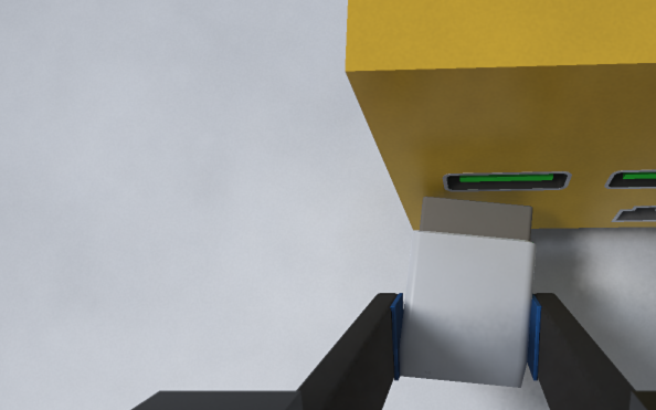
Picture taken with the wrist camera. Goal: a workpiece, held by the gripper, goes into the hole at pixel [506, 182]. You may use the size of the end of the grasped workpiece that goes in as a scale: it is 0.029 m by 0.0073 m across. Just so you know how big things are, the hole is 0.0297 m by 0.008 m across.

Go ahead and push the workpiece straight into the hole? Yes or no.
No. Swing the workpiece's tail end 6° right, pivoting on its leading end. Turn it 2° counterclockwise, as seen from its tail end. Shift the workpiece 7 mm right and 8 mm closer to the camera. Then guide it straight in.
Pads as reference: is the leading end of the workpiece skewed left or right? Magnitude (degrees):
5° right
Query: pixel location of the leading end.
[477, 206]
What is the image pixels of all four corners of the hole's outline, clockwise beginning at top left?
[446, 175], [568, 173], [563, 188], [448, 190]
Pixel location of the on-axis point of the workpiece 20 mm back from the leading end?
[470, 279]
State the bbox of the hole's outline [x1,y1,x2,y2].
[446, 173, 568, 190]
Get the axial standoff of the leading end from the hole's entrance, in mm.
3
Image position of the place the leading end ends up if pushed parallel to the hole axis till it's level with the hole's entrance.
[477, 195]
